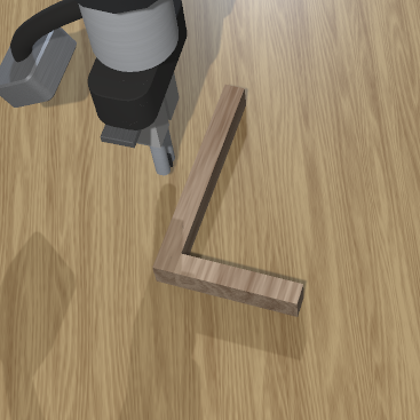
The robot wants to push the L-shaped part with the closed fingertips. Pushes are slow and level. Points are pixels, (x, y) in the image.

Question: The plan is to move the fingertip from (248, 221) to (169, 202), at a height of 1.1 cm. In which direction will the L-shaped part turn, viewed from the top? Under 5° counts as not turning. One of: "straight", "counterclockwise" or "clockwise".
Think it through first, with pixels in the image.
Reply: In the image, it goes mostly left.
The center of mass is at (214, 216).
The push's line passes through the center of mass.
Pushing left, through the center of mass, slides it with almost no turn.
Answer: straight
